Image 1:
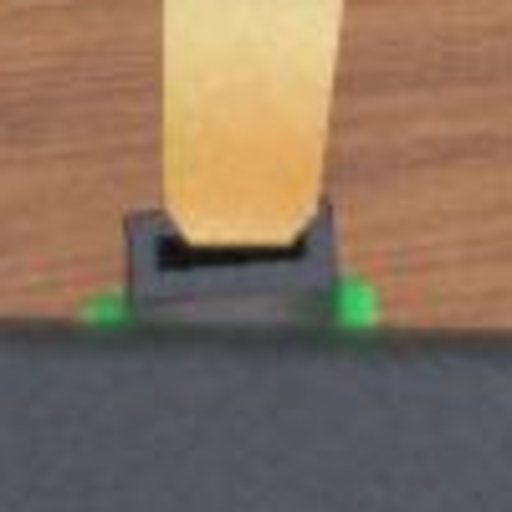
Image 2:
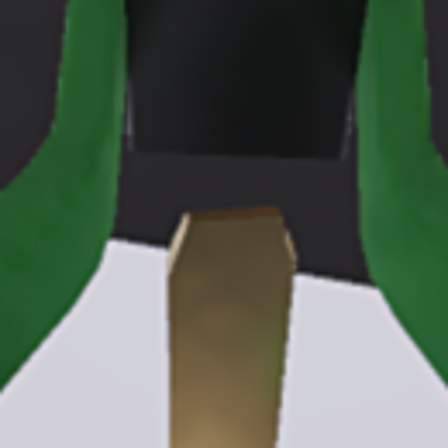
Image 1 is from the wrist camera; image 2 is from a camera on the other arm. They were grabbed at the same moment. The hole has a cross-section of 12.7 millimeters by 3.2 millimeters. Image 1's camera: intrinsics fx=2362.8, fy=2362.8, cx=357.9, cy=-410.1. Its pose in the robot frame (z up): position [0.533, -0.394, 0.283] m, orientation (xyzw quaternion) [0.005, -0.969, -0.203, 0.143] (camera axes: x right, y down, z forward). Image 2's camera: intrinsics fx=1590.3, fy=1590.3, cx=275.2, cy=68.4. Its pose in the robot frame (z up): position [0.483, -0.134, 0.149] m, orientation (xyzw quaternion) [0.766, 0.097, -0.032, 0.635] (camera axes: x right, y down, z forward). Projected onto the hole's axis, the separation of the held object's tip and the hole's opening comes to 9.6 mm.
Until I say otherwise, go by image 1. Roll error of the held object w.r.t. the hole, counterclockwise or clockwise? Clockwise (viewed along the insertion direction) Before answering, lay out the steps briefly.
Across its tip, its midline runs from (189, 235) to (288, 238)
Matched to the hole, that would run from (189, 241) to (288, 232)
So it's rolled about 7° clockwise
Answer: Clockwise
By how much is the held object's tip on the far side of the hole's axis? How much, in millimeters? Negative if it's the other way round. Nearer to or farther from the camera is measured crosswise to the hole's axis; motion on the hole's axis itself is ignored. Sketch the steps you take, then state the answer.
Image 1: tip at (238, 236), hole at (231, 248)
Image 2: tip at (233, 214), hole at (238, 119)
Let g be the gap along the axis, d the offset away from image 1's camera, and s the offset to the right in image 1
s ≈ 0.5 mm
In image 1 it looks 0.9 mm out along the axis: 0.37 g + 0.93 d = 0.9
In image 2 it looks 8.2 mm out along the axis: 0.61 g - 0.78 d + 0.15 s = 8.2
Solving: g = 9.6 mm, d = -2.9 mm
Answer: -2.9
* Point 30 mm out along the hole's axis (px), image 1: (243, 92)
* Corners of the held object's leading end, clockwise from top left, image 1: (189, 229), (288, 232), (288, 244), (189, 241)
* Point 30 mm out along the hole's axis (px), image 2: (227, 307)
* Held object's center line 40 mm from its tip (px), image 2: (223, 427)
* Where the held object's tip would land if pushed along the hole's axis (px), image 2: (237, 147)
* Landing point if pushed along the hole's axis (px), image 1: (235, 281)
